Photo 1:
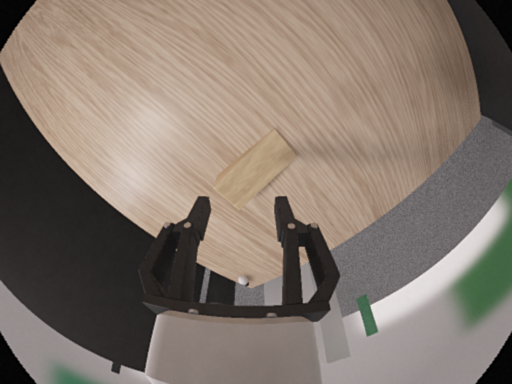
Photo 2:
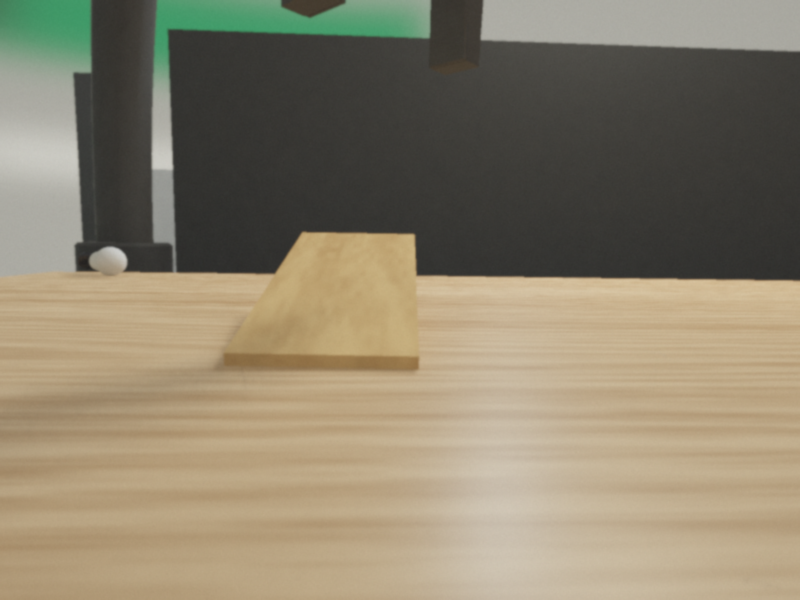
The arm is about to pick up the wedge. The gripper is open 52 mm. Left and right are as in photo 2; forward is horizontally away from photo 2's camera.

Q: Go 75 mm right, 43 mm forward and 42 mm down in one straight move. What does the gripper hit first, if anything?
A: Nothing
